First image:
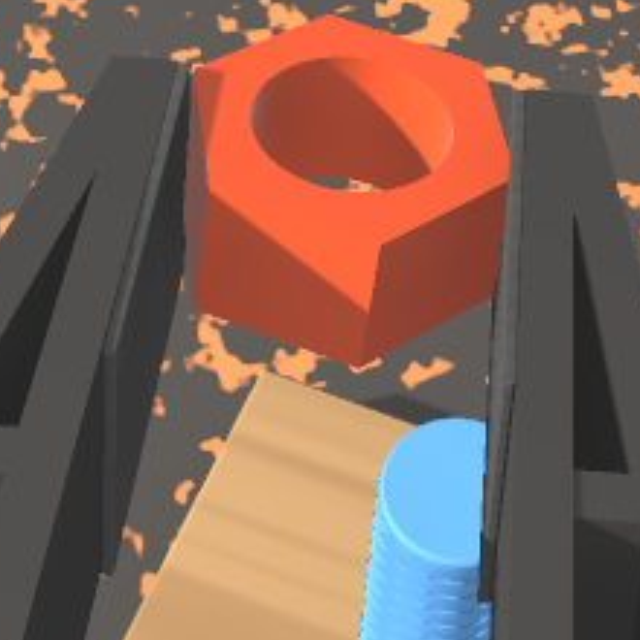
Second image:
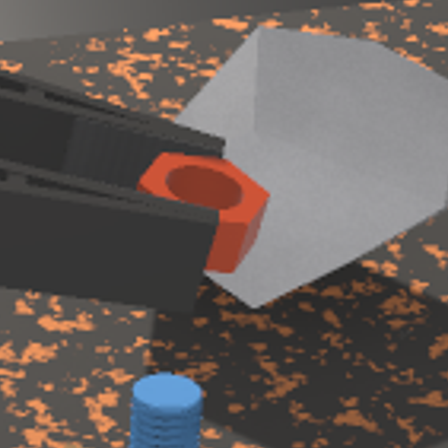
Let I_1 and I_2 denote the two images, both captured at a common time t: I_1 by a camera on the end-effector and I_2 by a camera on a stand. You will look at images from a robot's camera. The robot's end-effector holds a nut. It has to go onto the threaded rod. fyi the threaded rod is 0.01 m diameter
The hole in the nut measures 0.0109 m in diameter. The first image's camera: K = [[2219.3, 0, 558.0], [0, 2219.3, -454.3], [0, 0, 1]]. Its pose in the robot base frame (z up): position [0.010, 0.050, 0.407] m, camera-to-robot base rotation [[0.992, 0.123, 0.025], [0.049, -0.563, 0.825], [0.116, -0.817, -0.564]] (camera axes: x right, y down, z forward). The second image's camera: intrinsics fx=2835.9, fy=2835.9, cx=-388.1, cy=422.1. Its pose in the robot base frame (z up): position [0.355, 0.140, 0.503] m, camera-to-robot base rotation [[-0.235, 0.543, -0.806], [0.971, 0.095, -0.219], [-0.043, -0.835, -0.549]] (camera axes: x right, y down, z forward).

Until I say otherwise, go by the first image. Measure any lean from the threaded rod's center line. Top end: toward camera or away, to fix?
toward

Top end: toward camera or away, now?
away

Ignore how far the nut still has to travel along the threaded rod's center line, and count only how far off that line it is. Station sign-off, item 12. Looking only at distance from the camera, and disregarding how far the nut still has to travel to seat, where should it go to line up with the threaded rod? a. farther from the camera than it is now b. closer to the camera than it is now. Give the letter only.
b

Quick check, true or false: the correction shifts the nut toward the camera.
True
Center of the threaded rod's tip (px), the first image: [460, 487]
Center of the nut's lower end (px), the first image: [333, 244]
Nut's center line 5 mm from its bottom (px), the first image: [344, 173]
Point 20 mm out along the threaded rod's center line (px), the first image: [493, 274]
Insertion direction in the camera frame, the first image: [-0.12, 0.82, 0.56]
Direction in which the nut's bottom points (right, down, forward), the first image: [-0.16, 0.90, 0.41]
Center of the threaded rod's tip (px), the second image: [167, 391]
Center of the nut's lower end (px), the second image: [189, 238]
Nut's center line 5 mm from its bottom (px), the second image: [198, 208]
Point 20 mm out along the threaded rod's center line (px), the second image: [177, 267]
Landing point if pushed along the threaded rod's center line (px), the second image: [179, 358]
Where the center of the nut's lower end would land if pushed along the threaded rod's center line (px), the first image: [314, 454]
